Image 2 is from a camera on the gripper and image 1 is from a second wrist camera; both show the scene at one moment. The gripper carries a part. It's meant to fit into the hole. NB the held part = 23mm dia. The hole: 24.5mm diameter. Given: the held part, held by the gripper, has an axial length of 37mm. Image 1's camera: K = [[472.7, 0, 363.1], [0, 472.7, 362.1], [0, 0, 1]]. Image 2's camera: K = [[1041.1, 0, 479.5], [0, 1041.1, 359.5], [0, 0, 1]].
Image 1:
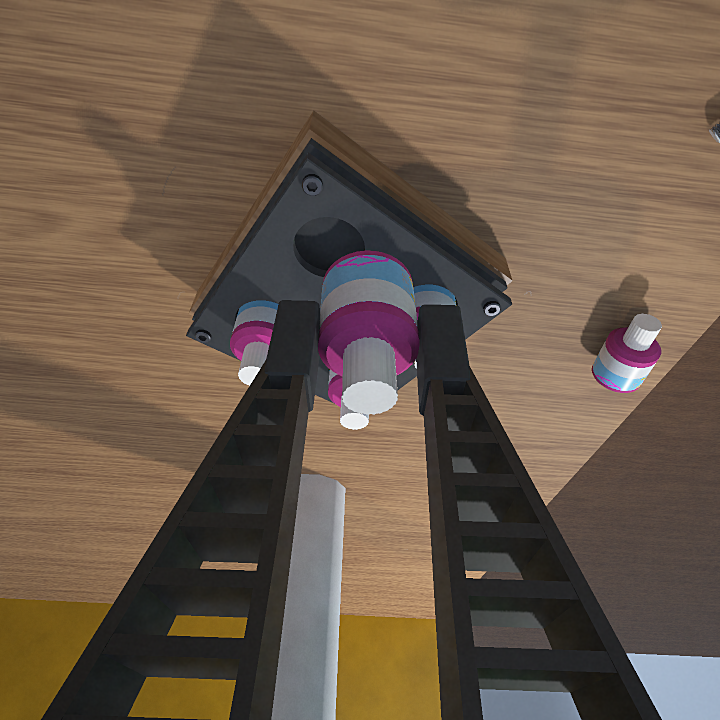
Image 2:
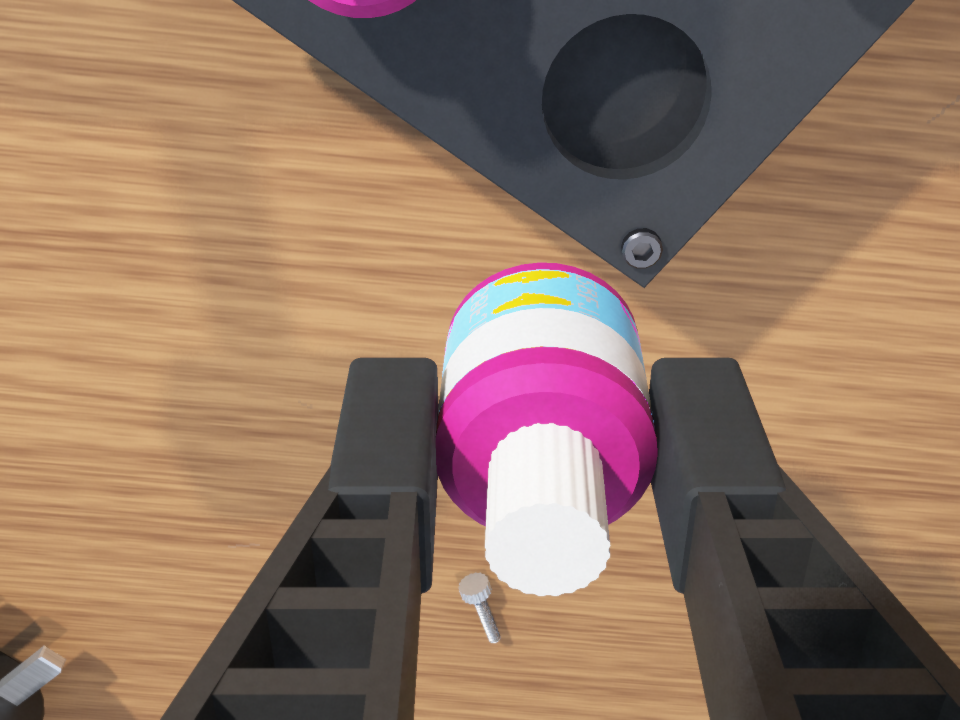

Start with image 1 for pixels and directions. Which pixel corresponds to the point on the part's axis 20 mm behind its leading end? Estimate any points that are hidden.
(368, 338)

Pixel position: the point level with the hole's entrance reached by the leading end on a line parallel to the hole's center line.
(368, 204)

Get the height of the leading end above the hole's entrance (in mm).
38.9 mm

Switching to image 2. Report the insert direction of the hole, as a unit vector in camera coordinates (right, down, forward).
[0.01, -0.54, 0.84]

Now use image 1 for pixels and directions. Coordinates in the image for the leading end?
(367, 283)

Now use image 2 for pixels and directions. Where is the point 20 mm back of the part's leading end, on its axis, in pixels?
(544, 437)

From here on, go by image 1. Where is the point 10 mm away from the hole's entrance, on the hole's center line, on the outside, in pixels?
(327, 267)

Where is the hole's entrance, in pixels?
(329, 249)

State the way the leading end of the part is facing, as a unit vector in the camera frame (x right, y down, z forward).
[-0.01, -0.74, 0.67]

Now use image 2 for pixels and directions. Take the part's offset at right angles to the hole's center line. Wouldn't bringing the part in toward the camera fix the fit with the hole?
Yes

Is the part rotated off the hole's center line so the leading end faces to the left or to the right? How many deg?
Right, 1 deg

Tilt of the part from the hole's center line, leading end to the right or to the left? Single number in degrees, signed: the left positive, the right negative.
-1

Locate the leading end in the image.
(542, 339)

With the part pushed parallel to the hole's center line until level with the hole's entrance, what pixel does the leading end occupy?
(532, 207)

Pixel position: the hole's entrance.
(626, 100)

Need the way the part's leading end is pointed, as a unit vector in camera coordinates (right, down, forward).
[0.04, -0.54, 0.84]
